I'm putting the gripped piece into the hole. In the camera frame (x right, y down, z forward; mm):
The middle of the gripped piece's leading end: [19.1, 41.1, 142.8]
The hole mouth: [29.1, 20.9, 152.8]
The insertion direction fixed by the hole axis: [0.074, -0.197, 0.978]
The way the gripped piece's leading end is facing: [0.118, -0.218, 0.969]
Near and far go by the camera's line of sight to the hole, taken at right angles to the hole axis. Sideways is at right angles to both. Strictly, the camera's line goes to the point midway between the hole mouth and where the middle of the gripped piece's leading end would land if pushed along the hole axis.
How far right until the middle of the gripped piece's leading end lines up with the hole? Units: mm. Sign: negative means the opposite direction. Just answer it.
12.8
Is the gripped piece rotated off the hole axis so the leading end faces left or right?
right
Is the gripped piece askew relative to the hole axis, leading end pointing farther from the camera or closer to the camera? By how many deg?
closer, 0.7 deg
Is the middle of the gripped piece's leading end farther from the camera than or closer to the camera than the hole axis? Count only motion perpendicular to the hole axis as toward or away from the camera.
farther
